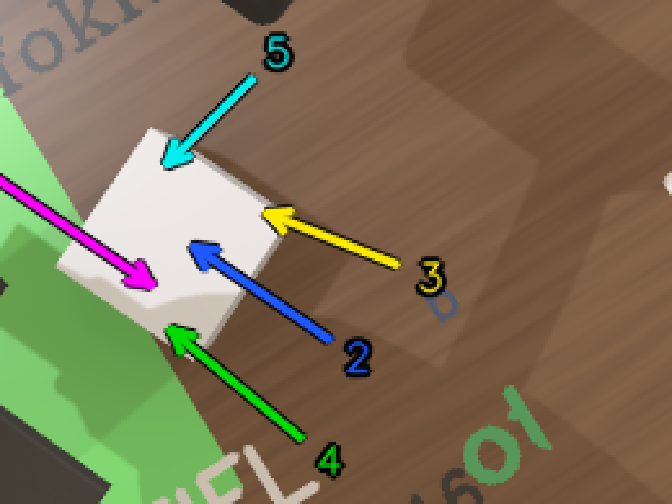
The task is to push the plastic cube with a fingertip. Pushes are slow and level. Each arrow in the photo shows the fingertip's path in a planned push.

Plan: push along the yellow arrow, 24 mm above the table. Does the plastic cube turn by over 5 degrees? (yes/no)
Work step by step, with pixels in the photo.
The push goes from [396, 264] to [267, 213].
In the photo, it goes mostly left.
The center of mass is at [181, 241].
The push's line passes above the center of mass.
Pushing left, above the center of mass, turns it counterclockwise.
Answer: yes
